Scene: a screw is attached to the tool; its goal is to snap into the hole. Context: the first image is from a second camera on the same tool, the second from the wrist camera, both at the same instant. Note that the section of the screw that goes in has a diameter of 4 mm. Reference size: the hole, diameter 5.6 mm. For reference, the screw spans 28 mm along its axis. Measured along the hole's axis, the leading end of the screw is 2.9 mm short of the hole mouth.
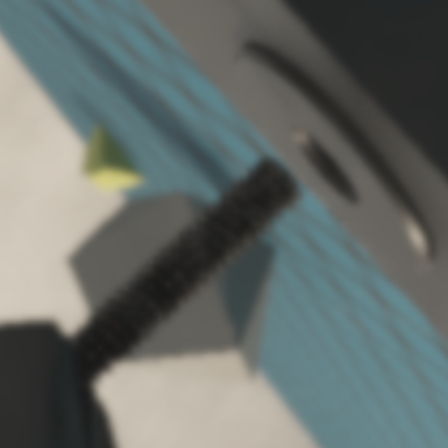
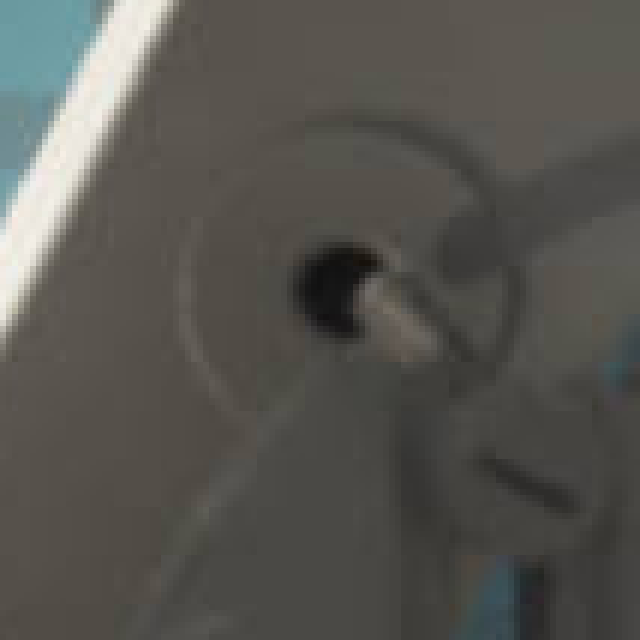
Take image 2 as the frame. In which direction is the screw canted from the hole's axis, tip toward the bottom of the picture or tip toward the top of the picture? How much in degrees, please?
6° up

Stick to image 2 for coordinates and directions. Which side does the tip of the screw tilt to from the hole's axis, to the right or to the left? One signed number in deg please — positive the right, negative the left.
-5
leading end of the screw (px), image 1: [282, 177]
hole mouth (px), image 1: [325, 165]
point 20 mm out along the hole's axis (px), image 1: [95, 364]
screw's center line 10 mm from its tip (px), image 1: [170, 280]
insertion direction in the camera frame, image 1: [0.75, -0.65, -0.07]
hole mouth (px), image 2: [349, 294]
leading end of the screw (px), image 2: [390, 302]
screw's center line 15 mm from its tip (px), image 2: [454, 388]
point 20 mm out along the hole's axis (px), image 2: [392, 371]
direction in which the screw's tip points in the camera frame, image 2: [-0.26, -0.37, 0.90]
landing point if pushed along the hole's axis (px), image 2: [384, 293]
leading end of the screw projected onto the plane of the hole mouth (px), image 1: [316, 148]
